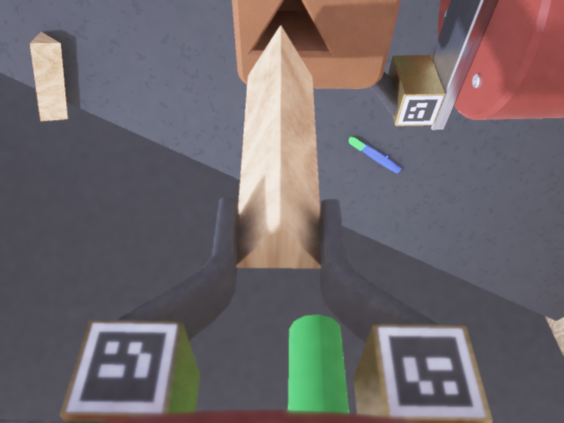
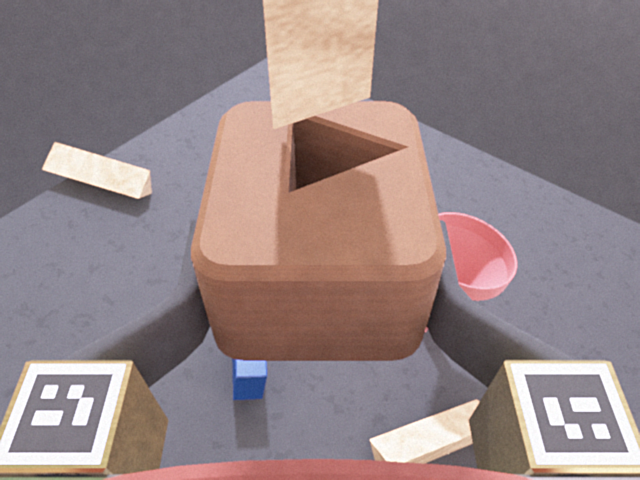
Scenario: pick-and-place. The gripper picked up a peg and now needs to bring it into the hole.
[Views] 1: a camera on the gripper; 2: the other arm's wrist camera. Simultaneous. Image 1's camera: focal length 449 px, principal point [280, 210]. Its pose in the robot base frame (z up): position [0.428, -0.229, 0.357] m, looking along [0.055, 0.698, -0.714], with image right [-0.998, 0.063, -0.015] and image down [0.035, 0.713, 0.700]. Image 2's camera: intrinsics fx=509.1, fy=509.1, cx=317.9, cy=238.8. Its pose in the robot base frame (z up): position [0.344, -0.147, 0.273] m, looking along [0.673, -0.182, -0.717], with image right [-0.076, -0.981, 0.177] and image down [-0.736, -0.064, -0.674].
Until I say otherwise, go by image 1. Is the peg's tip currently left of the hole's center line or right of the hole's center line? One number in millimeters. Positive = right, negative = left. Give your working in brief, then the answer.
Tip at [280, 60], hole at [291, 32]
Gap along the axis ≈ 9.5 mm
Pushed straight in, it lands at [280, 43]
Its miss has a component of 11.4 px left
Scale that way ≈ 2.99 px/mm
Offset = 11.4 / 2.99 = 3.8 mm
Answer: -3.8
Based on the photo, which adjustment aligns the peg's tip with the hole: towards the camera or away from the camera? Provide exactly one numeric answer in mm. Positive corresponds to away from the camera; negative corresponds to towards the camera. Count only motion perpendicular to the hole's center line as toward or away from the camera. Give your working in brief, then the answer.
Image 1: tip at [280, 60], hole at [291, 32]
Image 2: tip at [307, 97], hole at [327, 146]
Let g be the gap along the axis, d the offset away from image 1's camera, and s the offset to the right in image 1
s ≈ -3.8 mm
In image 1 it looks 8.5 mm out along the axis: 0.54 g + 0.84 d + 0.02 s = 8.5
In image 2 it looks 9.8 mm out along the axis: 0.8 g - 0.03 d - 0.6 s = 9.8
Solving: g = 9.6 mm, d = 4.1 mm
Answer: -4.1
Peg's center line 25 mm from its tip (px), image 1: [280, 113]
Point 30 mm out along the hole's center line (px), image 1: [292, 92]
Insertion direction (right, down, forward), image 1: [0.00, -0.82, 0.58]
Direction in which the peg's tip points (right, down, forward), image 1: [0.00, -0.82, 0.58]
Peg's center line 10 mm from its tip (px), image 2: [306, 50]
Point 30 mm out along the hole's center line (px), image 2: [329, 1]
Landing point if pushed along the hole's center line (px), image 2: [308, 136]
